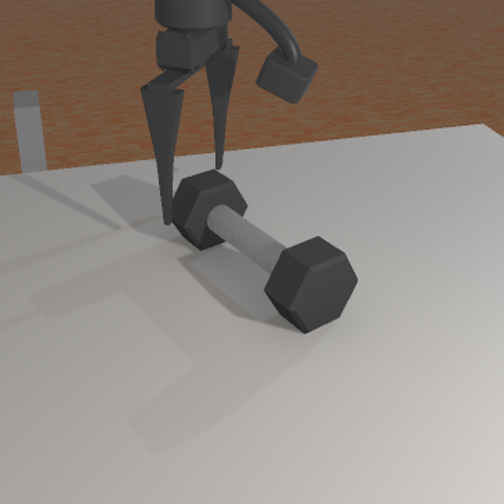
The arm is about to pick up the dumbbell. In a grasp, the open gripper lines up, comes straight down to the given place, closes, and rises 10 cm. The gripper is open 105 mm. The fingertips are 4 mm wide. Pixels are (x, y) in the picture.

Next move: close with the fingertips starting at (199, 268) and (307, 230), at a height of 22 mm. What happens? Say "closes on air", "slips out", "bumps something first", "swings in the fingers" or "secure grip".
secure grip
